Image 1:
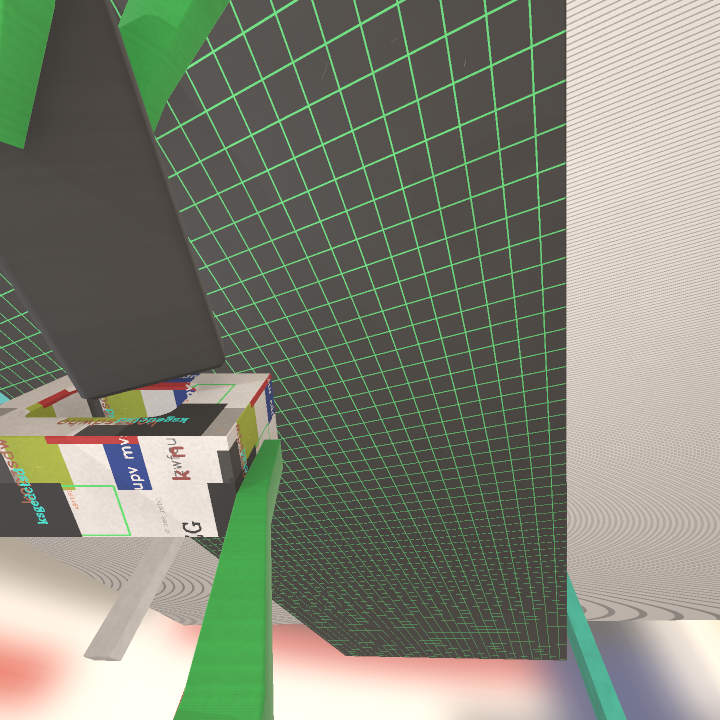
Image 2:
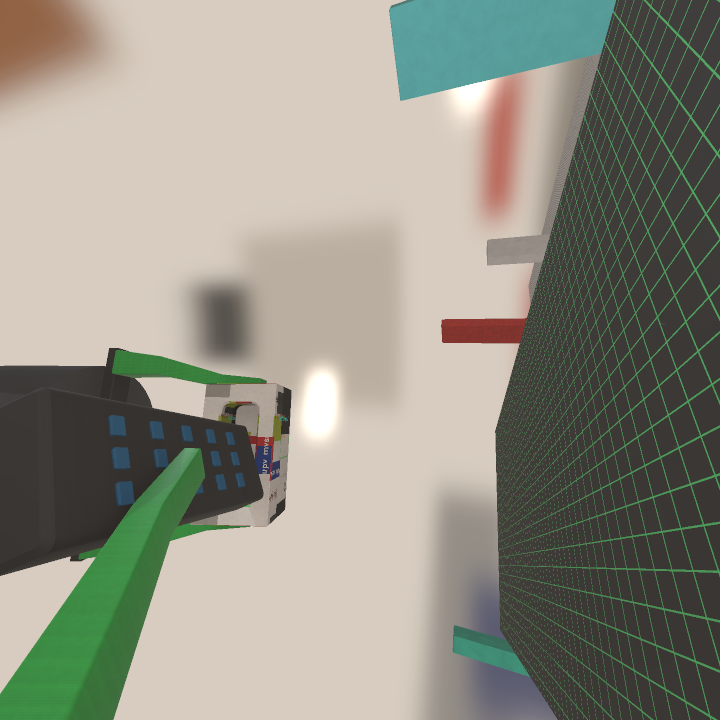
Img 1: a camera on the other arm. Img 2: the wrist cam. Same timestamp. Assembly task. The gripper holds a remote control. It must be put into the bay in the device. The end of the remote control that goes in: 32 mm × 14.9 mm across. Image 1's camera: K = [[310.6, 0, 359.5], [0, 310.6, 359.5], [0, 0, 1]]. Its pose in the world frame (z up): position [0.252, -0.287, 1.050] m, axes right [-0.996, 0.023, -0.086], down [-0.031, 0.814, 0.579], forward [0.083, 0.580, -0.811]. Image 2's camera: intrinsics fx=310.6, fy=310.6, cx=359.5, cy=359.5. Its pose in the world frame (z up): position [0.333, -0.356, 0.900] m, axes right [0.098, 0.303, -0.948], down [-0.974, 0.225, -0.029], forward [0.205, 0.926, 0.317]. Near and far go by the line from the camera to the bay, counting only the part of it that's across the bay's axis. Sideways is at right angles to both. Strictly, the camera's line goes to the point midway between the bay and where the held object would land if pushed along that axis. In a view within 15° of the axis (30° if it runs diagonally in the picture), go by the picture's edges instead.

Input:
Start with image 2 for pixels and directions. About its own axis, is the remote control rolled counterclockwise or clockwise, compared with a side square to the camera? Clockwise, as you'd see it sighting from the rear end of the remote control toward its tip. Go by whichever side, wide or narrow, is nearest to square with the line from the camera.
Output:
Counterclockwise

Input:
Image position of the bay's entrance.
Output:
(236,441)

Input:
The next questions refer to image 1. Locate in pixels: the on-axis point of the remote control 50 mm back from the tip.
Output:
(60,146)

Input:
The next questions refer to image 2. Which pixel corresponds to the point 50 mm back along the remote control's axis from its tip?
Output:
(144,469)

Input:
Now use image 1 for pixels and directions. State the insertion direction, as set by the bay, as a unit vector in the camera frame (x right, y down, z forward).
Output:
[0.00, 0.94, 0.35]

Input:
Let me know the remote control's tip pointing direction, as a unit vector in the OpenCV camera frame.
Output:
[0.10, 0.88, 0.46]

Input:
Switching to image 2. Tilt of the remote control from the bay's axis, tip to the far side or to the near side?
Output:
Near side

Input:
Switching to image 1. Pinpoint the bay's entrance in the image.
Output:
(117,398)

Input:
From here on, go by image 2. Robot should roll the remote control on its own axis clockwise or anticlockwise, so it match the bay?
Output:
clockwise

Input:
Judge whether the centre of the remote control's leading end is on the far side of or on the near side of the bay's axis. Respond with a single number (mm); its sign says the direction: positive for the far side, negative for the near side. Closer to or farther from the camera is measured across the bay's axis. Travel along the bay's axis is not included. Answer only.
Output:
-3

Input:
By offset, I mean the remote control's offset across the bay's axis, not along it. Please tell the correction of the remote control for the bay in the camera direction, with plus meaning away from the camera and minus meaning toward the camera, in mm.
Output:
+3 mm

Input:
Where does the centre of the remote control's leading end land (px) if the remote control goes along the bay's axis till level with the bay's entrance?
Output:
(245,464)

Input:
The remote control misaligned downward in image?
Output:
Yes

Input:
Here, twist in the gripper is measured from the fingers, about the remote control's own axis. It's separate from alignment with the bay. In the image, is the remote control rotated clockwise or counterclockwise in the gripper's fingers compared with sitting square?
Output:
counterclockwise

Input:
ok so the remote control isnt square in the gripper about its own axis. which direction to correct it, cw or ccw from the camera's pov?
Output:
cw

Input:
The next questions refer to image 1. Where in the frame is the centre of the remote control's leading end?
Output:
(163,372)

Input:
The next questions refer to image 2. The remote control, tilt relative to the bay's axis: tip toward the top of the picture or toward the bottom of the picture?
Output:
Down

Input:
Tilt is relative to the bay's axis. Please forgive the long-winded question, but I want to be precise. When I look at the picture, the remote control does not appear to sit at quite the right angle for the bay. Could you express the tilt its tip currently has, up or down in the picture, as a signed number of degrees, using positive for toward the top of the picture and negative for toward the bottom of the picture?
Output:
-7°

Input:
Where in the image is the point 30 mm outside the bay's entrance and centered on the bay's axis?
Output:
(200,445)

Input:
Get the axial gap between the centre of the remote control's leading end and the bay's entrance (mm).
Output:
5 mm

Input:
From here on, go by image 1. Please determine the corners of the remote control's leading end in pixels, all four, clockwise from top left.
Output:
(104,378), (220,350), (221,366), (90,400)

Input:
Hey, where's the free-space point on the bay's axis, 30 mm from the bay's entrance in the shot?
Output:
(80,277)

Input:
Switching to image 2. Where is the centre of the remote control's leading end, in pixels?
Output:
(240,466)

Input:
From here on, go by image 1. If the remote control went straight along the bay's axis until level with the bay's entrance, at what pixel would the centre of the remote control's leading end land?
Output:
(167,389)

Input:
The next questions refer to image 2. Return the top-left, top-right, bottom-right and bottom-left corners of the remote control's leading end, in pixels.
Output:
(220,439), (245,428), (262,495), (236,506)

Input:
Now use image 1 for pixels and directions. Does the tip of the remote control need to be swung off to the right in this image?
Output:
No.
